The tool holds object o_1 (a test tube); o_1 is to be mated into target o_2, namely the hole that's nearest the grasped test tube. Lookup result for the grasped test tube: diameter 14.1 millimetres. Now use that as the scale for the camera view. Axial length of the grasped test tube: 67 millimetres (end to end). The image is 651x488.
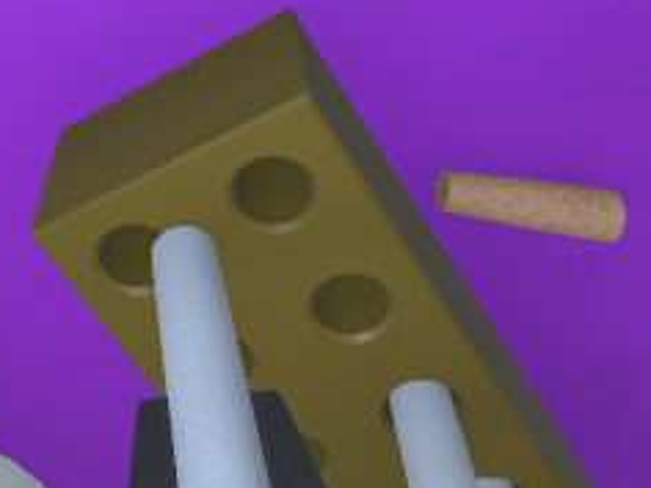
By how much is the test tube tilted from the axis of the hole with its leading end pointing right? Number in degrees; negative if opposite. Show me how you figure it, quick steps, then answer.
Leading end at (183, 250)
50 mm back along its center line: (215, 439)
If it were straight, that would be at (173, 450)
The difference has a component of 40.9 px right
At about 6.09 px/mm, that's 40.9 / 6.09 = 6.7 mm
Its tail end leans asin(6.7 / 50) = 8° that way, so its leading end points left
Final answer: -8
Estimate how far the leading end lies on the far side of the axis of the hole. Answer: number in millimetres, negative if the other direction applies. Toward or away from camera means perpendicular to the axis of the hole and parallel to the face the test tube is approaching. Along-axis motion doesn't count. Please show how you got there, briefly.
Leading end at (183, 250), hole at (136, 260)
Gap along the axis ≈ 1.1 mm
Pushed straight in, it lands at (183, 247)
Its miss has a component of 17.9 px towards the camera
Scale that way ≈ 3.67 px/mm
Offset = 17.9 / 3.67 = 4.9 mm
Final answer: -4.9
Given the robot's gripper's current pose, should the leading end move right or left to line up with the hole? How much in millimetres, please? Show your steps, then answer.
Leading end at (183, 250), hole at (136, 260)
Gap along the axis ≈ 1.1 mm
Pushed straight in, it lands at (183, 247)
Its miss has a component of 45.6 px right
Scale that way ≈ 4.52 px/mm
Offset = 45.6 / 4.52 = 10.1 mm
Final answer: left, 10.1 mm
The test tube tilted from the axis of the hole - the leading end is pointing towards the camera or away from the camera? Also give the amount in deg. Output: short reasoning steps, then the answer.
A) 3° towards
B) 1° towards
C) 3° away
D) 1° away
Leading end at (183, 250)
50 mm back along its center line: (215, 439)
If it were straight, that would be at (173, 450)
The difference has a component of 13.0 px towards the camera
At about 4.45 px/mm, that's 13.0 / 4.45 = 2.9 mm
Its tail end leans asin(2.9 / 50) = 3° that way, so its leading end points away from the camera
Final answer: C
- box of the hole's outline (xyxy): [98, 229, 174, 291]
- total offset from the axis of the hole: 11.2 mm
